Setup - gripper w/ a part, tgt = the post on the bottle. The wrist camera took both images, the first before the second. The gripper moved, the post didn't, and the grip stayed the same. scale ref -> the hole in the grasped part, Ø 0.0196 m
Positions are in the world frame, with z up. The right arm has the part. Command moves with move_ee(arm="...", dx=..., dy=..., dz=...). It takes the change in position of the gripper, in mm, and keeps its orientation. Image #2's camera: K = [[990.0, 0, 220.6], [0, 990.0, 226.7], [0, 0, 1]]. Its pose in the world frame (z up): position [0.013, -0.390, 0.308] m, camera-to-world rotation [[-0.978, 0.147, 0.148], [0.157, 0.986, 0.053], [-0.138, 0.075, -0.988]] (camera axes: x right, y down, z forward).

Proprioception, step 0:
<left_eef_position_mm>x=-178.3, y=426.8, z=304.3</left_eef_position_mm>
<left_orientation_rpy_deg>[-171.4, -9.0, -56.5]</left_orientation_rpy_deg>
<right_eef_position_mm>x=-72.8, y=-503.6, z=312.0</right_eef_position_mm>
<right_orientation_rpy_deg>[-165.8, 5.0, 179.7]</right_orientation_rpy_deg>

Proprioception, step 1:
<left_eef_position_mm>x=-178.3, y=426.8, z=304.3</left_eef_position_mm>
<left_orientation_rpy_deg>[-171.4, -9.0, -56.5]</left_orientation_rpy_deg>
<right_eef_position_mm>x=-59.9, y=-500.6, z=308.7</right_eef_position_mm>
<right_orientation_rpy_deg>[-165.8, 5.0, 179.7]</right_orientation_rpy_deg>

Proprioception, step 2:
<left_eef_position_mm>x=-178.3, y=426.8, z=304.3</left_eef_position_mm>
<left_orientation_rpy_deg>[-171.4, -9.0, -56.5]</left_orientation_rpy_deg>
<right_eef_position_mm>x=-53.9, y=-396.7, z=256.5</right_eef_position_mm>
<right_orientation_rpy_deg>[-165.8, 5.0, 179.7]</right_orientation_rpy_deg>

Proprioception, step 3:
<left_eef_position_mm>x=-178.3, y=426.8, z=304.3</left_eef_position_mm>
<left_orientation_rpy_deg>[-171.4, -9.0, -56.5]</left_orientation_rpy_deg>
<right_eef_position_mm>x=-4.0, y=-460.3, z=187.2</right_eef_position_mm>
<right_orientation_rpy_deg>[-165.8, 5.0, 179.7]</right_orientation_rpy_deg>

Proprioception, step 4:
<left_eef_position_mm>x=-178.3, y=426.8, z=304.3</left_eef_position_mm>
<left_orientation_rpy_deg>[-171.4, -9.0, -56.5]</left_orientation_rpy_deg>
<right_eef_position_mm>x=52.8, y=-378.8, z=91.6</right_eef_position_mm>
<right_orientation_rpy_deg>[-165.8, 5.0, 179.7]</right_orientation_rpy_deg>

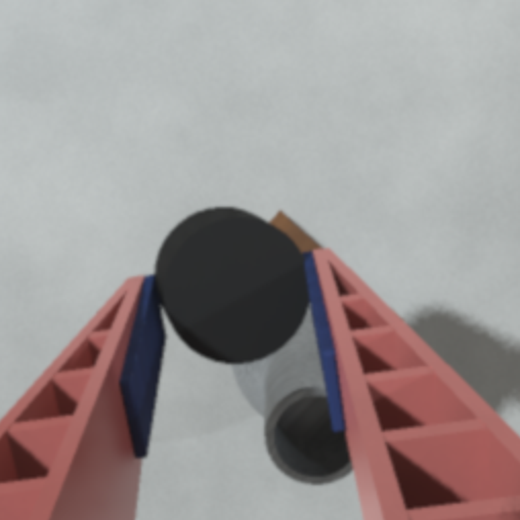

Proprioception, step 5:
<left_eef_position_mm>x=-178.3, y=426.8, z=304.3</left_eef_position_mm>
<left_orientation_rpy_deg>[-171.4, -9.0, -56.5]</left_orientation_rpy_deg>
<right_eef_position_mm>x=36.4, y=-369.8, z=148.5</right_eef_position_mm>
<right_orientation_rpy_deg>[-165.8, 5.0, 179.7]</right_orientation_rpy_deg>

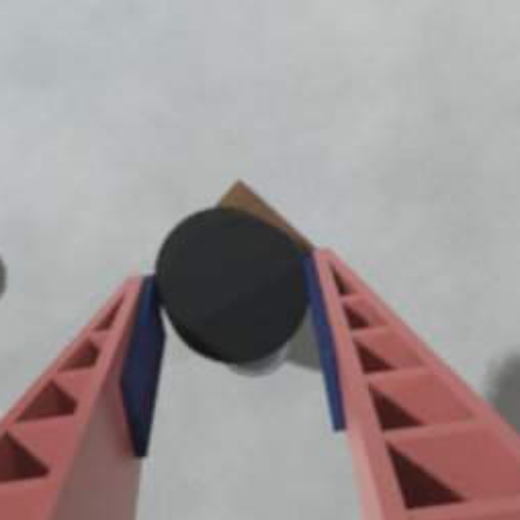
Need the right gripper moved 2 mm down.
move_ee(arm="right", dx=0.0, dy=0.0, dz=-2.0)
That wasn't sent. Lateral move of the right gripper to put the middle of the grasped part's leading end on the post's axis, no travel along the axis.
move_ee(arm="right", dx=-0.1, dy=29.8, dz=-3.2)
